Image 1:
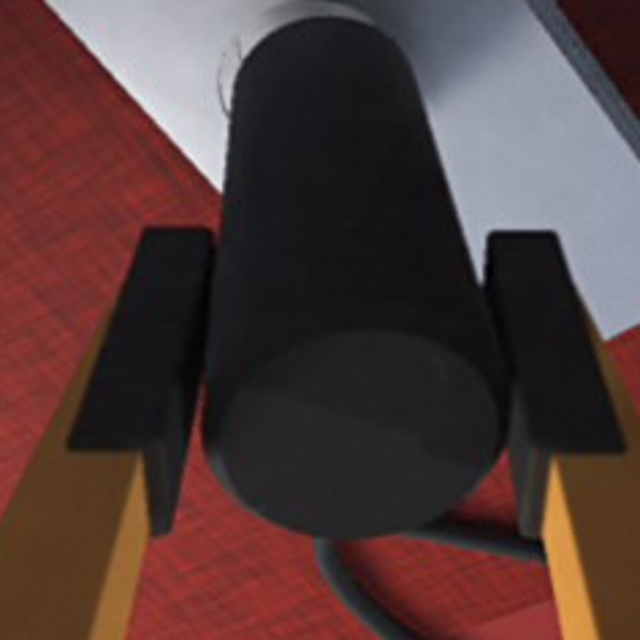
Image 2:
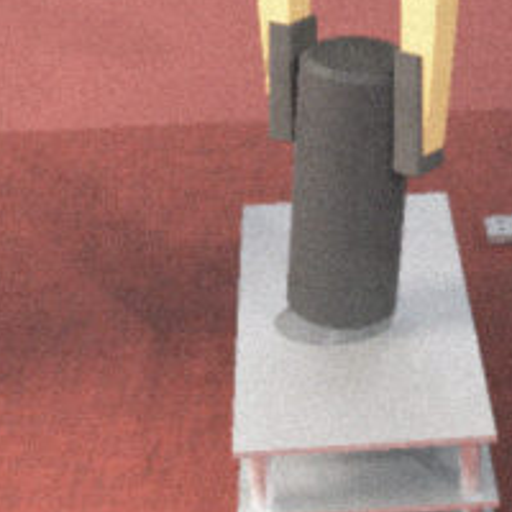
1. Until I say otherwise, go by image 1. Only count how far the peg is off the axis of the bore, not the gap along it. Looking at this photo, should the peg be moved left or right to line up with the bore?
It should be moved left.
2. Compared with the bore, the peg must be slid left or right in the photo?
Left
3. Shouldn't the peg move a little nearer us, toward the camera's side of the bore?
No
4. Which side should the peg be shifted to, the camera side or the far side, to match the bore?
The far side, 1.2 mm.
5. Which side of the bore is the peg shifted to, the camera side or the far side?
The camera side, 1.2 mm.
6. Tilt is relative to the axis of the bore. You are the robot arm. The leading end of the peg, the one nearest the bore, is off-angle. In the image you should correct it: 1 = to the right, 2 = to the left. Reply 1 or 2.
1
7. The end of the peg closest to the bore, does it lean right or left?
It leans left.
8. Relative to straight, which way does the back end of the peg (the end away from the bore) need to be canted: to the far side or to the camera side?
Far side
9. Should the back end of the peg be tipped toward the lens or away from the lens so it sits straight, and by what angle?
Away from the lens, 2.4°
